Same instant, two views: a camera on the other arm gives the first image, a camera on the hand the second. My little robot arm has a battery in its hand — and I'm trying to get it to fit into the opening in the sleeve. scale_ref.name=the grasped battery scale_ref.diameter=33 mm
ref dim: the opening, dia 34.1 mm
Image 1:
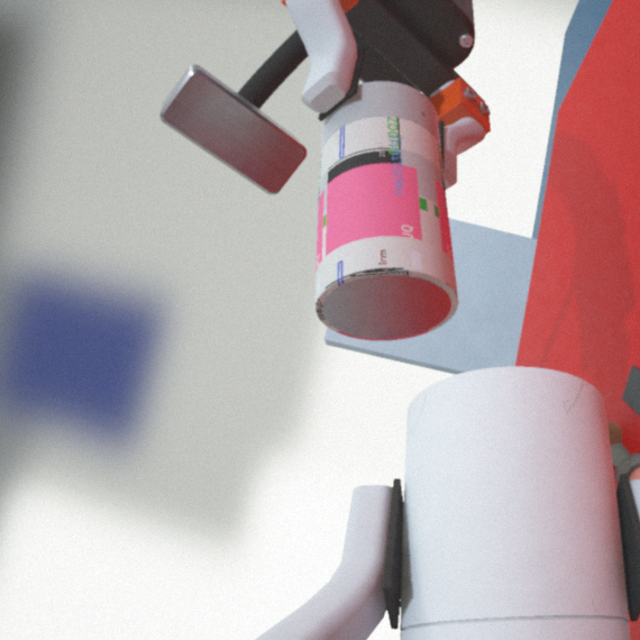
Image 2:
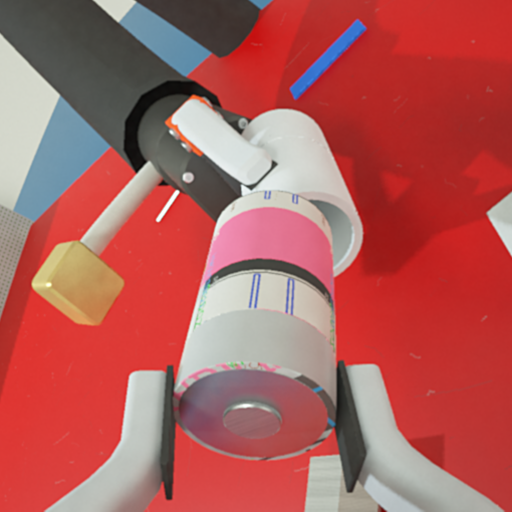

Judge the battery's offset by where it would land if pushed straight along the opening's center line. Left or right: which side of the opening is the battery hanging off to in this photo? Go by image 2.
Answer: left
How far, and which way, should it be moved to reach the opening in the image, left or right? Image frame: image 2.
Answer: 9.9 mm right
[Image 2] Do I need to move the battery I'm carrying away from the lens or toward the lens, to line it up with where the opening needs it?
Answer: I need to move it away from the lens.
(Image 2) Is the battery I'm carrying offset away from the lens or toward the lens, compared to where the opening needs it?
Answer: It's offset toward the lens.
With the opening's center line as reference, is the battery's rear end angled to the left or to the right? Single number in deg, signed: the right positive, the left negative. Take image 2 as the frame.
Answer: -9
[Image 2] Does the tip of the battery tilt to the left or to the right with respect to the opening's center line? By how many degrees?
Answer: 9° right
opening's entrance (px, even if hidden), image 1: [506, 417]
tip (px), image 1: [387, 309]
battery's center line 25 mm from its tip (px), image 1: [383, 223]
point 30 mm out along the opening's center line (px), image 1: [500, 299]
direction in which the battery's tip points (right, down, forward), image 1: [0.10, 0.88, -0.47]
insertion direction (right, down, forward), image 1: [0.01, 0.81, -0.58]
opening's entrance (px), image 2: [306, 241]
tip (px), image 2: [273, 239]
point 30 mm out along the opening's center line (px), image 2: [320, 299]
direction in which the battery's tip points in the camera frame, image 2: [0.16, -0.54, 0.82]
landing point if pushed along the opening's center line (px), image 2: [264, 189]
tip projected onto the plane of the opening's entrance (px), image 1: [379, 419]
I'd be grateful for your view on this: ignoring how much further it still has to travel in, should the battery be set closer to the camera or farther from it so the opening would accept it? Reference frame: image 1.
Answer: closer
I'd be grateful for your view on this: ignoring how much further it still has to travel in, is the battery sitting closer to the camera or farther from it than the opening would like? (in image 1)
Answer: farther
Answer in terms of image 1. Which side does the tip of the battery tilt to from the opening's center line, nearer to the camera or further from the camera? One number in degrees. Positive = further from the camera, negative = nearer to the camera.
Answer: 7
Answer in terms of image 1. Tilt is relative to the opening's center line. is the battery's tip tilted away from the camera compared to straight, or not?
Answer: yes
